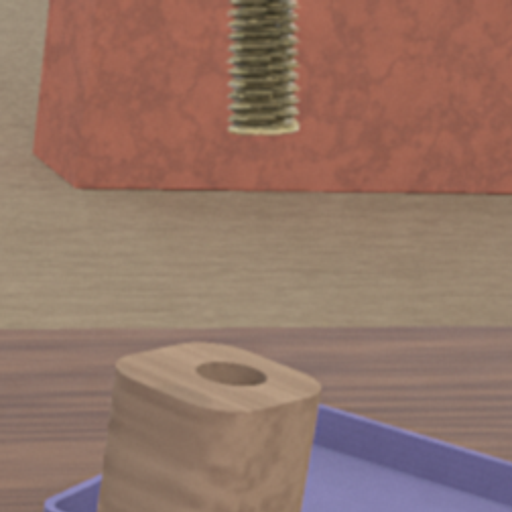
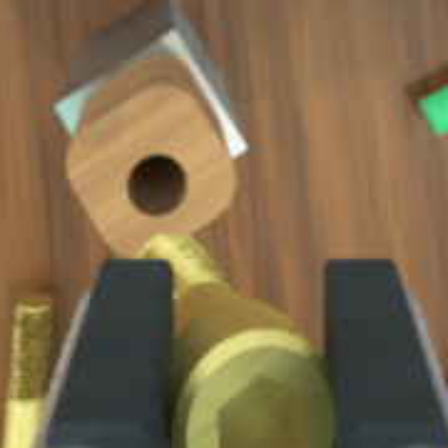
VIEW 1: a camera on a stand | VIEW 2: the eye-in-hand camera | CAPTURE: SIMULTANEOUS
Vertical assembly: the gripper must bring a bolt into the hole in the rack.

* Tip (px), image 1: [263, 131]
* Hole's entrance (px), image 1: [231, 373]
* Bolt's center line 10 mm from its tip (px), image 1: [263, 70]
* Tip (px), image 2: [170, 268]
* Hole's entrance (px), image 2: [157, 185]
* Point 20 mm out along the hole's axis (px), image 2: [158, 220]
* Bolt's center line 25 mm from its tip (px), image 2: [200, 322]
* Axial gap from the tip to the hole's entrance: 42 mm
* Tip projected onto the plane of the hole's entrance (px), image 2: [165, 184]
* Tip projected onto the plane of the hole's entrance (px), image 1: [228, 370]
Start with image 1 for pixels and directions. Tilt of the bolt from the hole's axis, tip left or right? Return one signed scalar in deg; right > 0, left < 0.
+8.4
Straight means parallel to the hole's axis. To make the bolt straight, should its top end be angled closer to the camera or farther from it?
It should be angled closer to the camera.
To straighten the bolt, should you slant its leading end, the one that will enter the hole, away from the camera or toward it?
away
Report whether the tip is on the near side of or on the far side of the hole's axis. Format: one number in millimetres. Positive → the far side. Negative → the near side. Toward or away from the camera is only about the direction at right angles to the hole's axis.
+2
